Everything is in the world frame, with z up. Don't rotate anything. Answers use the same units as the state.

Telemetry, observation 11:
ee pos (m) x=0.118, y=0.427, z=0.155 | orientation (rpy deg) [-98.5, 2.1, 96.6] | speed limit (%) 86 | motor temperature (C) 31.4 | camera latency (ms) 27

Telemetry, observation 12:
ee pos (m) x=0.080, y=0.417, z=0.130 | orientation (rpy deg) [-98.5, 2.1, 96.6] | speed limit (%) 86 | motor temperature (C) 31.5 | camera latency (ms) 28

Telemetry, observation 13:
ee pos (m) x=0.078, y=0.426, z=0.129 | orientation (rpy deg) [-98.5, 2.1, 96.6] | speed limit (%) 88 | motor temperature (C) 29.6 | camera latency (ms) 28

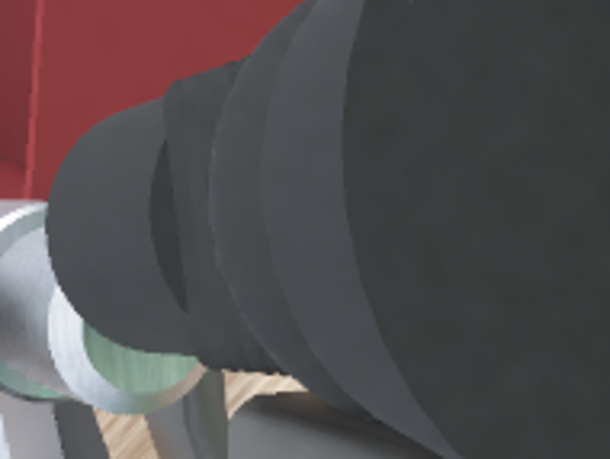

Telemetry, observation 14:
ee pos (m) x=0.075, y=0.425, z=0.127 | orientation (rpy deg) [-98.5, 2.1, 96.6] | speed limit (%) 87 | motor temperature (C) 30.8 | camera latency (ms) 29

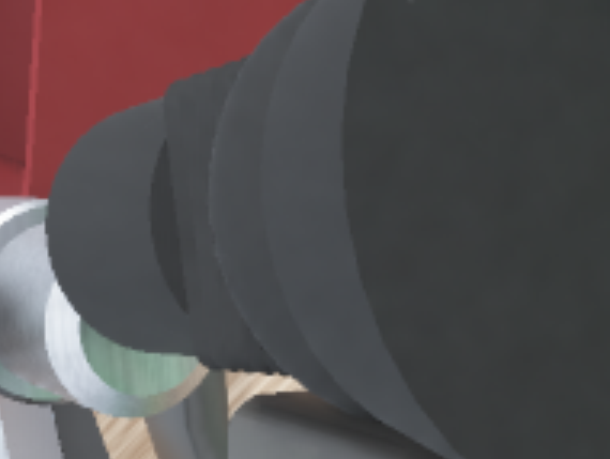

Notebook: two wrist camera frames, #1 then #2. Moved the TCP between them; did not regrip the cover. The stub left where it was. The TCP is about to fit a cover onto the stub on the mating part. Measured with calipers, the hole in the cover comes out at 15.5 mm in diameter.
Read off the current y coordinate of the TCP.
0.425
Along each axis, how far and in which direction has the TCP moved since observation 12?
x=-0.005, y=0.008, z=-0.003
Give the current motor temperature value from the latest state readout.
30.8 C
